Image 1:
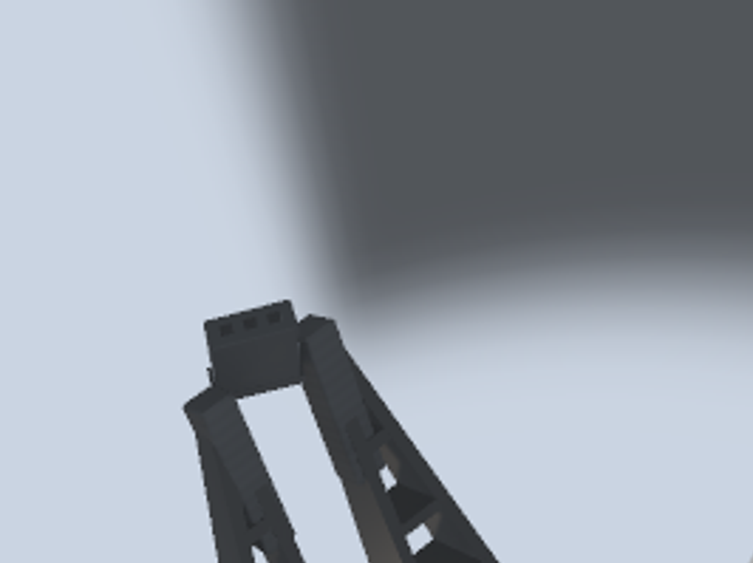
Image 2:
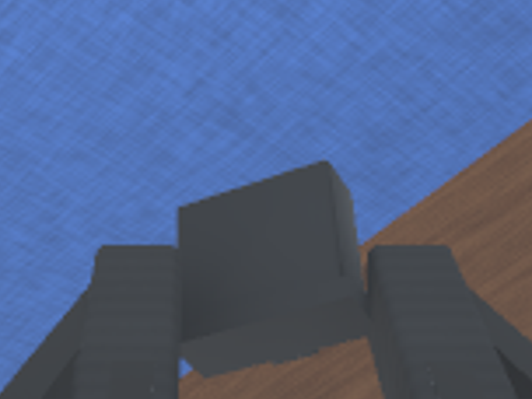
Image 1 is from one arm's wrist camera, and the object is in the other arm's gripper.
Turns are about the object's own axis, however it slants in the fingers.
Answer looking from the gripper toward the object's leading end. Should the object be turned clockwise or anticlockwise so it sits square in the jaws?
clockwise

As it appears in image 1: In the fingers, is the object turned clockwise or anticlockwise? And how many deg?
27 degrees clockwise

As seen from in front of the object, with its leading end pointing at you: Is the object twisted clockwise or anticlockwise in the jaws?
clockwise

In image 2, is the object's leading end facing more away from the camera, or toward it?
away
